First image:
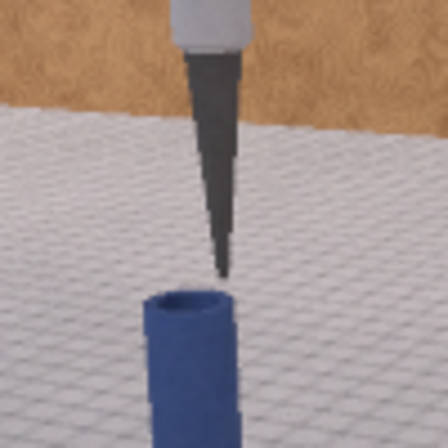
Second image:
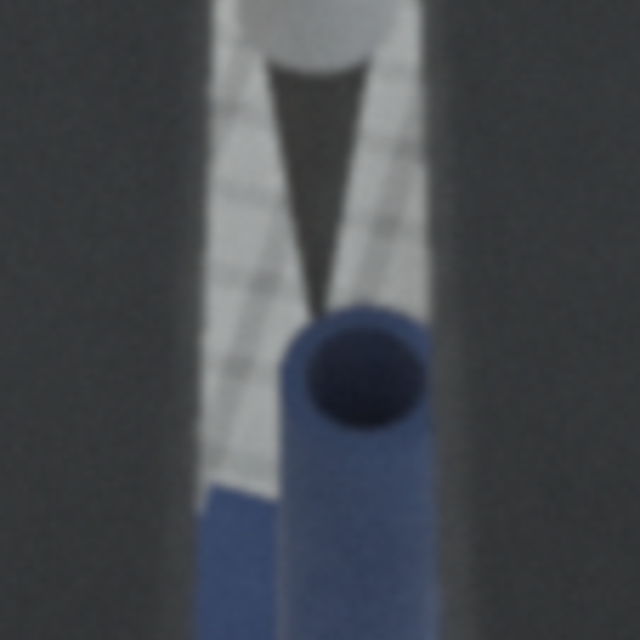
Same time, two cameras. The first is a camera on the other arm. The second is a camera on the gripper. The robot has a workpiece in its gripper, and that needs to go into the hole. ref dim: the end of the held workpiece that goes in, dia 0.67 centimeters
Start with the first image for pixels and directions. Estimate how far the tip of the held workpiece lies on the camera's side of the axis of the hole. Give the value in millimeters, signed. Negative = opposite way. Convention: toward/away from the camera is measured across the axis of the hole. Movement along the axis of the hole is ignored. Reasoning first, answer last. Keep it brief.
The first image: bottom at [223, 278], hole at [188, 302]
The second image: bottom at [317, 310], hole at [365, 378]
Let g be the gap along the axis, d the offset away from the first image's camera, and s the offset to the right in the first image
s ≈ 4.1 mm
In the first image it looks 2.5 mm out along the axis: 0.96 g + 0.29 d = 2.5
In the second image it looks -3.1 mm across the axis (right is positive): -0.93 d - 0.37 s = -3.1
Solving: g = 2.1 mm, d = 1.7 mm
Final answer: -1.7
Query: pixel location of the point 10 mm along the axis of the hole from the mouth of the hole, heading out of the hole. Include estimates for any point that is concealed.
[183, 217]
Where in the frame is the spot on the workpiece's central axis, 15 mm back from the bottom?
[217, 151]
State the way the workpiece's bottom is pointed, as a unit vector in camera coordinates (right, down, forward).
[0.03, 0.96, 0.28]
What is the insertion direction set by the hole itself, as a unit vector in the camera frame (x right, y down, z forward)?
[0.04, 0.96, 0.29]
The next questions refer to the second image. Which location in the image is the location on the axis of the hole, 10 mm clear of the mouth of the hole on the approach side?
[368, 278]
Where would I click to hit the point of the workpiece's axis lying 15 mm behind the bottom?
[317, 153]
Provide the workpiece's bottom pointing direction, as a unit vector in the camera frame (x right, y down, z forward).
[0.00, 0.76, 0.65]
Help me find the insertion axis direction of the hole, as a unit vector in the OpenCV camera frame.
[-0.01, 0.76, 0.65]
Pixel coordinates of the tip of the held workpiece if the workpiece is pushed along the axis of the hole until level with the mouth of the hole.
[316, 330]
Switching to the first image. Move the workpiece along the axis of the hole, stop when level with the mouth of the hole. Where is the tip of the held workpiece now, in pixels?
[224, 296]
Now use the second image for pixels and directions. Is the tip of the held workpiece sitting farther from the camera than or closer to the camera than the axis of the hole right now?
Farther
